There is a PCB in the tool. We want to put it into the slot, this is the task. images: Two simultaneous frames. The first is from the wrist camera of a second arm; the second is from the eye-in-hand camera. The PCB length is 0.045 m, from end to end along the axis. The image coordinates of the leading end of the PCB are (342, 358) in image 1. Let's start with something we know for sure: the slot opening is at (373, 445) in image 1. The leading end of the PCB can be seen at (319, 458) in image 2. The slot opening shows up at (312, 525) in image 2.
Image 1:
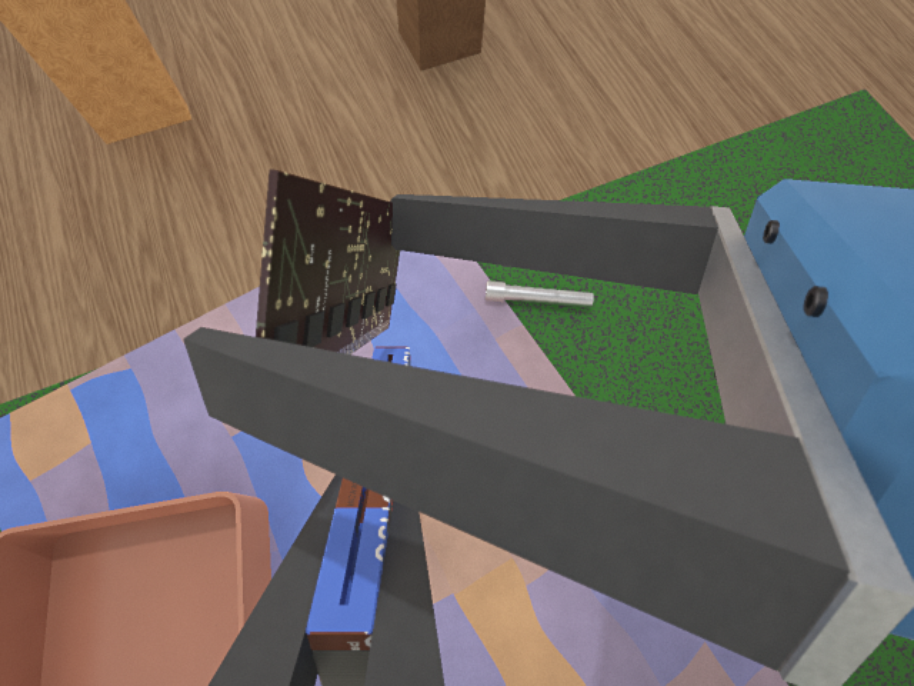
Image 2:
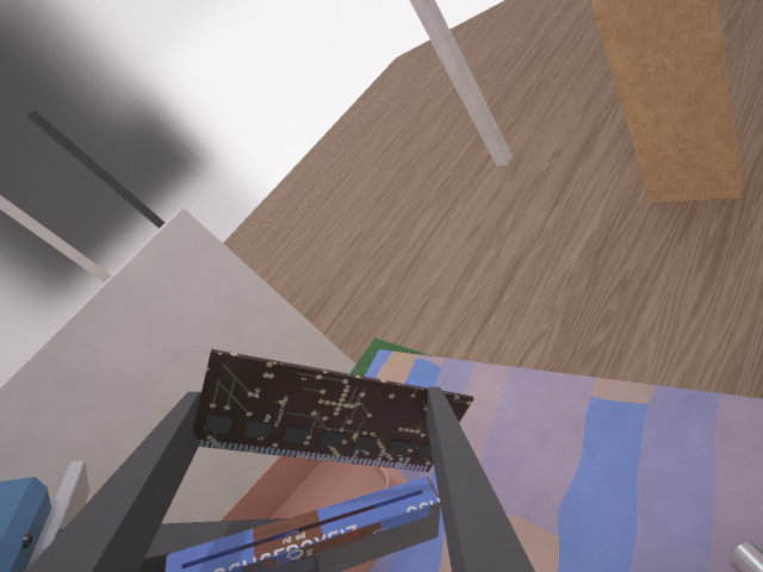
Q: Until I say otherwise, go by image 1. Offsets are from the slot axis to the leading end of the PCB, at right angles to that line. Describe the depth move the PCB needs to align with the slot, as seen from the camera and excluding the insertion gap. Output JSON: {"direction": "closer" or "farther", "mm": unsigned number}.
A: {"direction": "closer", "mm": 8}
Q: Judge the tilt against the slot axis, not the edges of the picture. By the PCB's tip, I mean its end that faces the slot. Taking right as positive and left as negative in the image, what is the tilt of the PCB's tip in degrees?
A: -13°
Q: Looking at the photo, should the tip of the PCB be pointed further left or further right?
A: It should be pointed further right.
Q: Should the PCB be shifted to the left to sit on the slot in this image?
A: No
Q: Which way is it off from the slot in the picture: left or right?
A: Left
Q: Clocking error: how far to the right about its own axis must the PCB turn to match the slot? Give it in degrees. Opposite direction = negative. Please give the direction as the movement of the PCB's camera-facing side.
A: 9
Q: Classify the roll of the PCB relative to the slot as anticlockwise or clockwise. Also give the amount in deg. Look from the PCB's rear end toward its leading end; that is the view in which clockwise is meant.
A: clockwise, 9 degrees
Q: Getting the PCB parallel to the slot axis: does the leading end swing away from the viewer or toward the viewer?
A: away
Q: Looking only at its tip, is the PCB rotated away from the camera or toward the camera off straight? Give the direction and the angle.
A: Toward the camera, 17°
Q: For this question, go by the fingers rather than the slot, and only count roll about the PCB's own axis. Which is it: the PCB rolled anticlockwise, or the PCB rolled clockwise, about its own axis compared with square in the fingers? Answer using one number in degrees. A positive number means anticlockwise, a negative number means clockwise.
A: 8
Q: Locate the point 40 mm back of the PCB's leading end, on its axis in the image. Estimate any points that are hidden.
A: (360, 214)
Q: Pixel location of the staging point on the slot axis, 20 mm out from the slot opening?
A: (368, 393)
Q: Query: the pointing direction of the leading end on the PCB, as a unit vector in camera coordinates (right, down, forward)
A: [-0.17, 0.96, 0.23]
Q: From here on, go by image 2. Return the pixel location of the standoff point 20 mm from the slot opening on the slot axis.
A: (308, 491)
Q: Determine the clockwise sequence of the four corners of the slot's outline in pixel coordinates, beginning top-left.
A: (188, 562), (417, 490), (419, 494), (187, 567)
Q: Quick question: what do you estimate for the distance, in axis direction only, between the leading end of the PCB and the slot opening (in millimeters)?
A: 27 mm
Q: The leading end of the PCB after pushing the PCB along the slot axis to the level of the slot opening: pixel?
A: (323, 505)
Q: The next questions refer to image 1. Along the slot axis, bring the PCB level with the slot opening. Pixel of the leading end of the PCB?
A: (352, 431)
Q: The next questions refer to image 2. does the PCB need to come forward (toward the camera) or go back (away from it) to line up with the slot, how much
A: forward, 8 mm
